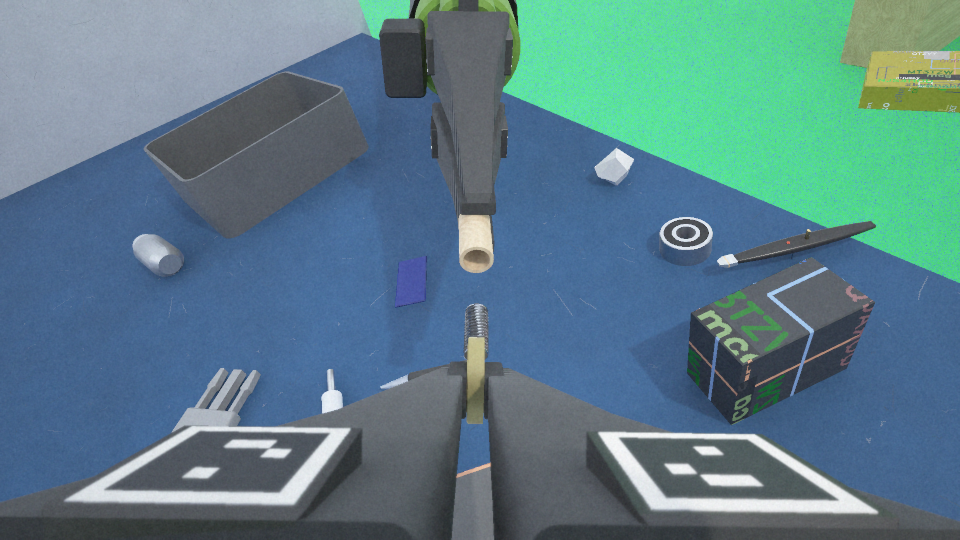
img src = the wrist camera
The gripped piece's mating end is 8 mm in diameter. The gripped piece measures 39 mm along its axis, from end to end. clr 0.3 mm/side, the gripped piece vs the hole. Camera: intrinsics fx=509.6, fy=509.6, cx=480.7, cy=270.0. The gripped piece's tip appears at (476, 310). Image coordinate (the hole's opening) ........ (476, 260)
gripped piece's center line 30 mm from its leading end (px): (475, 385)
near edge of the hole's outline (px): (476, 249)
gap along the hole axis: 4.1 mm
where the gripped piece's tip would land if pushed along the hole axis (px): (476, 302)
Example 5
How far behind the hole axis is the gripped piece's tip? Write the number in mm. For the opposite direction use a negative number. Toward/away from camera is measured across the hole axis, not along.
19.1
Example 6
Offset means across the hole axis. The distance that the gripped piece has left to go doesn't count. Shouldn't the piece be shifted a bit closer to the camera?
Yes
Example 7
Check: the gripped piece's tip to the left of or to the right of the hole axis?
left
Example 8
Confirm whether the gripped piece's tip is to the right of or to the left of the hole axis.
left
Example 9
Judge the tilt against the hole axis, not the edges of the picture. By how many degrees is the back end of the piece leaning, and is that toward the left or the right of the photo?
3.0°, toward the left.
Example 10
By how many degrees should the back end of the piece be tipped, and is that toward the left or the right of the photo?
3.0°, toward the right.
